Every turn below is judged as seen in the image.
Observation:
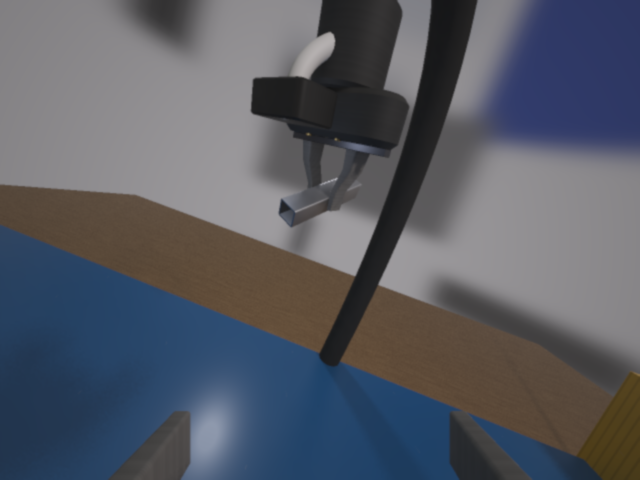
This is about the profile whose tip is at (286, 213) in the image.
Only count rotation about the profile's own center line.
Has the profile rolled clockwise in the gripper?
Yes
